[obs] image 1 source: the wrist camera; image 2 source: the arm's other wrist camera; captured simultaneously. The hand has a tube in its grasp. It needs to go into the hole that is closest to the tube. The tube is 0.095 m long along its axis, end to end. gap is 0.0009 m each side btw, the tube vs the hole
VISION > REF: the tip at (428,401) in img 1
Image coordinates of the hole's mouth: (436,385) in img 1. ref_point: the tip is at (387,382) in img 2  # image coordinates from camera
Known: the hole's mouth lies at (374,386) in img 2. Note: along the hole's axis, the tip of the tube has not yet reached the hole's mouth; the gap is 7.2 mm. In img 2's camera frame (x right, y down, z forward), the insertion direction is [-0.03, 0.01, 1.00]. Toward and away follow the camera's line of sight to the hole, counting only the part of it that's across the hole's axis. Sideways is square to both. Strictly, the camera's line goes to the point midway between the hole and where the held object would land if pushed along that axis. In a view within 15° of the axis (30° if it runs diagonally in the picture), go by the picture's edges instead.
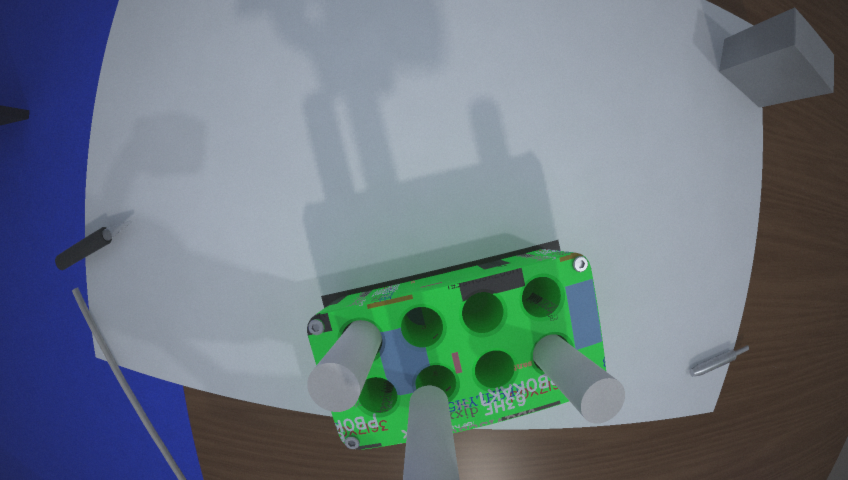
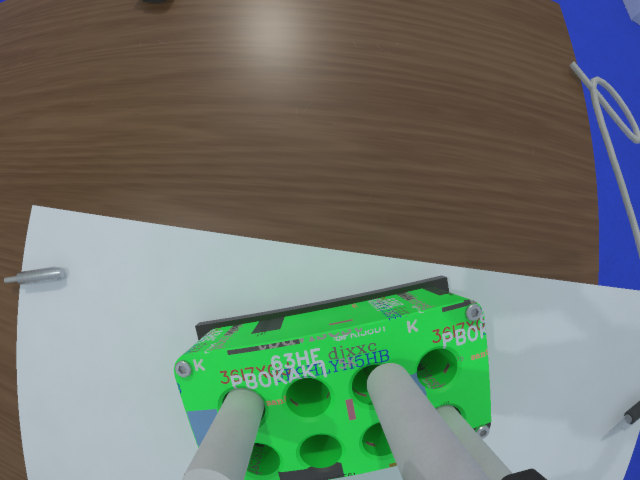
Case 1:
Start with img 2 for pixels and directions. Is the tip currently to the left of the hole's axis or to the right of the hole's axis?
right

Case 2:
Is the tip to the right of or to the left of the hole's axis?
right

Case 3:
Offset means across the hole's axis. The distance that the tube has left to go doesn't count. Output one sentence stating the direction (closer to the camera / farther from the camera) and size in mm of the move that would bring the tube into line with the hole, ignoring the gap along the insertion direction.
Move it 3 mm farther from the camera.

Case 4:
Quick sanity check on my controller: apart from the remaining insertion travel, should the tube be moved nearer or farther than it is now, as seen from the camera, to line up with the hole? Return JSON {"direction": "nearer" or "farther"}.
{"direction": "farther"}

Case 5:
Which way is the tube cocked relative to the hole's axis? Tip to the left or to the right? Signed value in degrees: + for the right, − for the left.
0

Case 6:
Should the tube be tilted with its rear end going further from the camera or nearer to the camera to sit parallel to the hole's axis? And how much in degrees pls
0°
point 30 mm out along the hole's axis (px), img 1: (438,415)
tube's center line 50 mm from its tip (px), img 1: (430,469)
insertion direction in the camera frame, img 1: [0.01, -0.01, 1.00]
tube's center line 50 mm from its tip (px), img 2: (430,457)
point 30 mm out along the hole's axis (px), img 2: (391,423)
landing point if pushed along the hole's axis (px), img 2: (383,375)
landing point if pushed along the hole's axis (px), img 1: (428,395)

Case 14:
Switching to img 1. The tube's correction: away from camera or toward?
Toward the camera.
